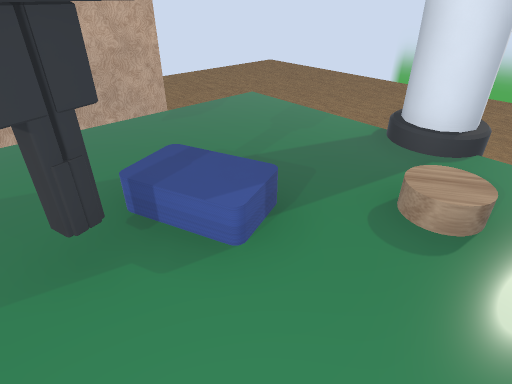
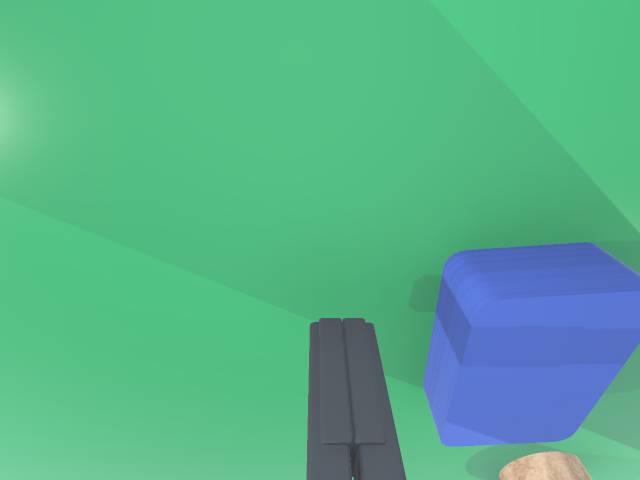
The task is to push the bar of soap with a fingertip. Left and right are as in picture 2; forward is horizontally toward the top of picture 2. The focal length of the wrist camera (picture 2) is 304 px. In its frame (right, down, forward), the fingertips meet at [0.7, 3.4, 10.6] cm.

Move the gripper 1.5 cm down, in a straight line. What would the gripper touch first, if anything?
Nothing

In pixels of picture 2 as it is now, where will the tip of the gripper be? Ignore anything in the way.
[337, 305]

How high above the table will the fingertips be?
0.7 cm
